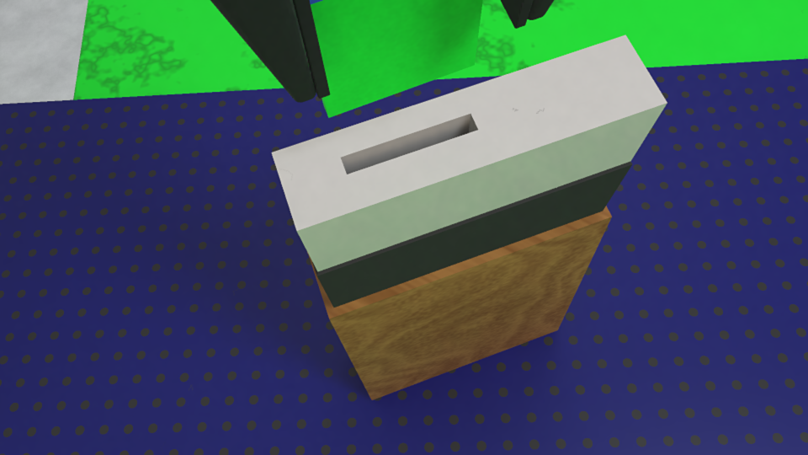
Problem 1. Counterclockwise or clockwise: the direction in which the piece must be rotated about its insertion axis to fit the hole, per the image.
clockwise
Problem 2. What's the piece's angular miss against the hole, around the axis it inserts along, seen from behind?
2 degrees counterclockwise
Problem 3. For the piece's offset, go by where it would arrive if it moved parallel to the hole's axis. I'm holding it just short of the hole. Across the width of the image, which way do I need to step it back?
To the right.
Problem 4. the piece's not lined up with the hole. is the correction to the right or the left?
to the right
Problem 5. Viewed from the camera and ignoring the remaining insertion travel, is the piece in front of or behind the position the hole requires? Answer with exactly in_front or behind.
in_front
